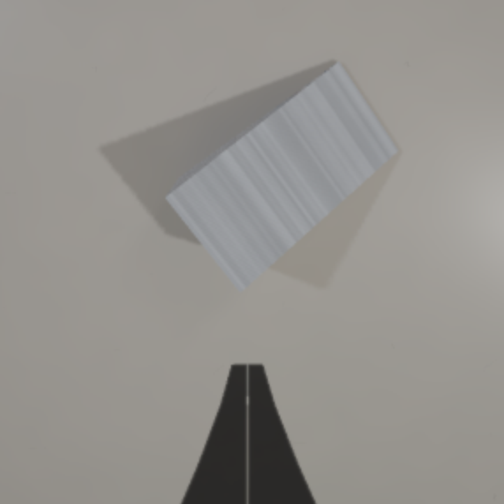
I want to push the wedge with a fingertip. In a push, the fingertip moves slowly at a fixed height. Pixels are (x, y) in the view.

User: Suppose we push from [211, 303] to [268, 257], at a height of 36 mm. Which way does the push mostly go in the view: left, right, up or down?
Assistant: right

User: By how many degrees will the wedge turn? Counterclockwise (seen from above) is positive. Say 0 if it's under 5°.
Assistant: 16
